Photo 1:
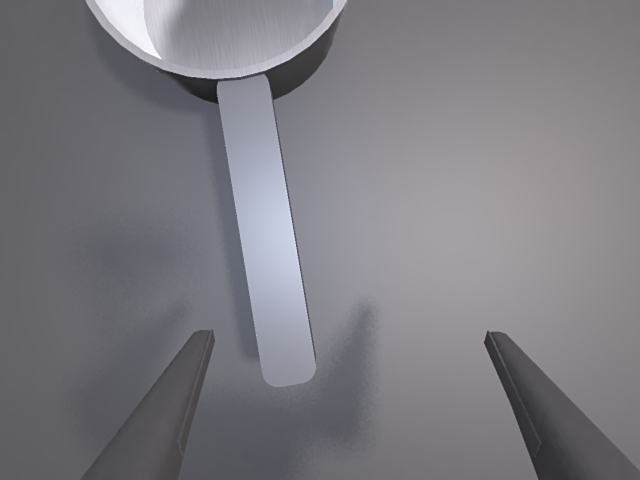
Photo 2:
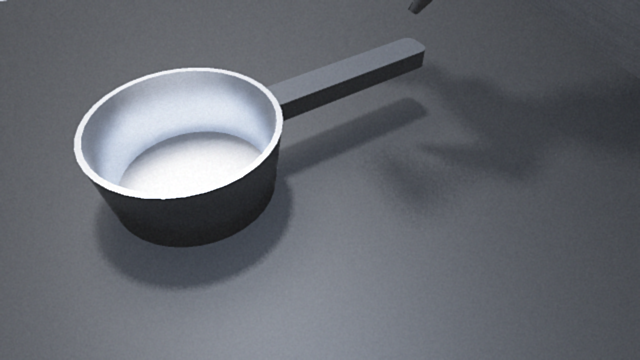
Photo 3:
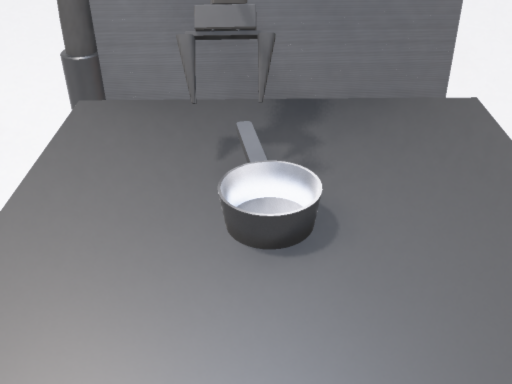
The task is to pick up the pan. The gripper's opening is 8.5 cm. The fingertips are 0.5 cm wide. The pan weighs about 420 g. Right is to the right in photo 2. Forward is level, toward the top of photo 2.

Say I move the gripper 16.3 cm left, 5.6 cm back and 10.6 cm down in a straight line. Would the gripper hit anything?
Yes
